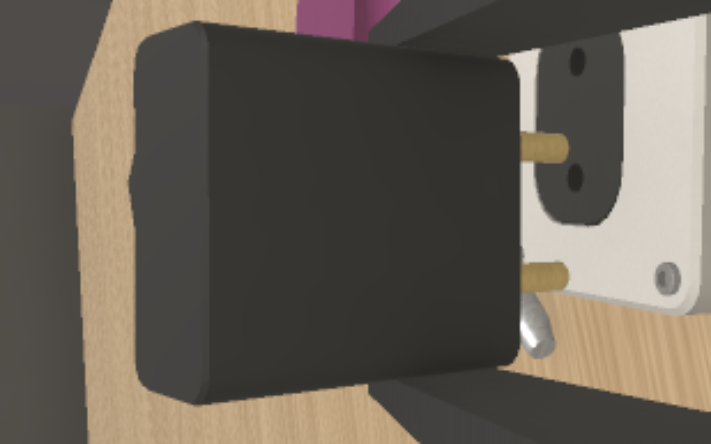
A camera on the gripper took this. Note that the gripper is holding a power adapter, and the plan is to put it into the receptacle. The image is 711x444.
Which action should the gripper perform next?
Swing the power adapter's rear end 8.3° farther from the camera, pivoting on its tip. Turn it 2.1° clockwise, as seen from its rear end. Move the power adapter 14.5 mm up in the image and 12.8 mm farther from the camera. Then slide it straight in.

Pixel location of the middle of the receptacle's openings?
[576, 120]

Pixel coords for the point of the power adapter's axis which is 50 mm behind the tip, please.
[223, 213]

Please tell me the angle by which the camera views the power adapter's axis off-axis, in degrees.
51.2°

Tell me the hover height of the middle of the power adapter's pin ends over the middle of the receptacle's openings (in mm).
9.8 mm

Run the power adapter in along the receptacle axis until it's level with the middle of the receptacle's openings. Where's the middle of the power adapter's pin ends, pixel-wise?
[616, 212]

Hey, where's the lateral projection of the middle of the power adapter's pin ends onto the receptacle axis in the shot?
[523, 116]
